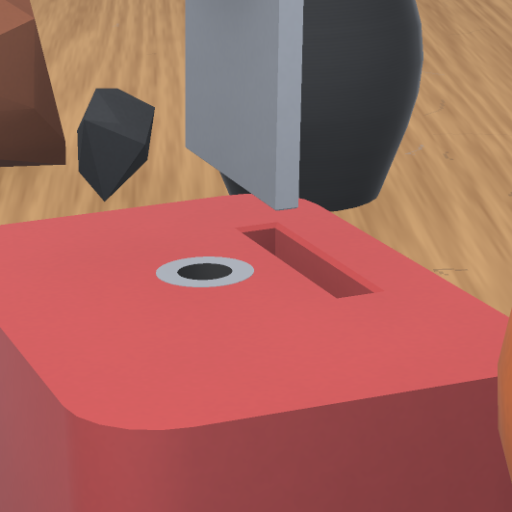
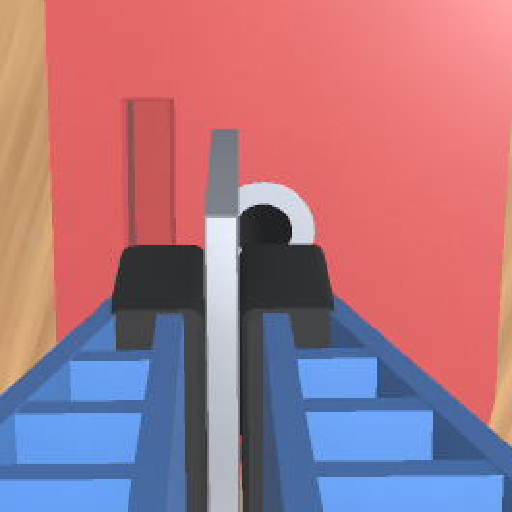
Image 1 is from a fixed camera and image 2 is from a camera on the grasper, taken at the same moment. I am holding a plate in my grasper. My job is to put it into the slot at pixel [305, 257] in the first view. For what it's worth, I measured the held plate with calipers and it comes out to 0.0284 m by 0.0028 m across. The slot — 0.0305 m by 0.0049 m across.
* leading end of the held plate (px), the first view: (238, 176)
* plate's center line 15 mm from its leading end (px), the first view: (239, 52)
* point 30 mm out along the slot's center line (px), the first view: (304, 12)
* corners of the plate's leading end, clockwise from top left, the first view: (185, 148), (206, 146), (298, 208), (275, 211)
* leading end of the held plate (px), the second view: (225, 258)
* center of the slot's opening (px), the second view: (149, 231)
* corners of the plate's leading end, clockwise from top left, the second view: (211, 129), (237, 128), (239, 381), (214, 381)
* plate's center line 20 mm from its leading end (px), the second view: (224, 316)
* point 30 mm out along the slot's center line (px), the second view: (134, 322)
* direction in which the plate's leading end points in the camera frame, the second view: [0.01, -0.25, 0.97]
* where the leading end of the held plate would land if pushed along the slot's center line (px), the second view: (225, 227)
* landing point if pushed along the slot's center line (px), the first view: (239, 268)
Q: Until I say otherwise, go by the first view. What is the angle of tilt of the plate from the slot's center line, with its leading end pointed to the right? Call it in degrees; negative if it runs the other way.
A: -2
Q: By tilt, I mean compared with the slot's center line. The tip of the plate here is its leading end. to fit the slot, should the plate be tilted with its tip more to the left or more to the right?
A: right
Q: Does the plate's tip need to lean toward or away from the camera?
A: It needs to lean toward the camera.
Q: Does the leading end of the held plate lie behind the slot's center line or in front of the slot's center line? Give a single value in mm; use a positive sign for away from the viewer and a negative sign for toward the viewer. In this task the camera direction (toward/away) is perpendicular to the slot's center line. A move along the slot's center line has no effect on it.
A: -3.8
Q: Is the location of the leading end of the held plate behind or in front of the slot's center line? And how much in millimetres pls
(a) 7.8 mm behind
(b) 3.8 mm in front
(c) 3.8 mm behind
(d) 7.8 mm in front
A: b
